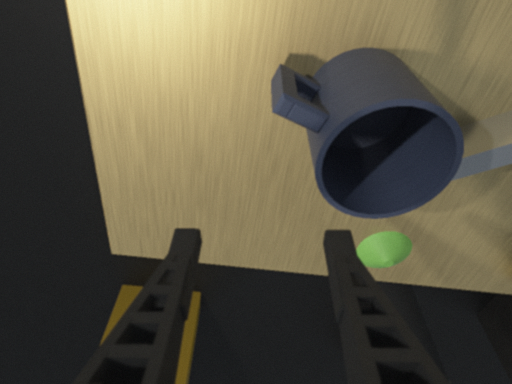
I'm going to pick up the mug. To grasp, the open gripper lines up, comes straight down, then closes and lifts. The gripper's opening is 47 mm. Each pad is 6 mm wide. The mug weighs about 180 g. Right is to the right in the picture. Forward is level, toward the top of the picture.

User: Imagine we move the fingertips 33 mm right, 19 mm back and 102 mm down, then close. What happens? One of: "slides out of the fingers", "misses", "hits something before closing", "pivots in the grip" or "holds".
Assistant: holds
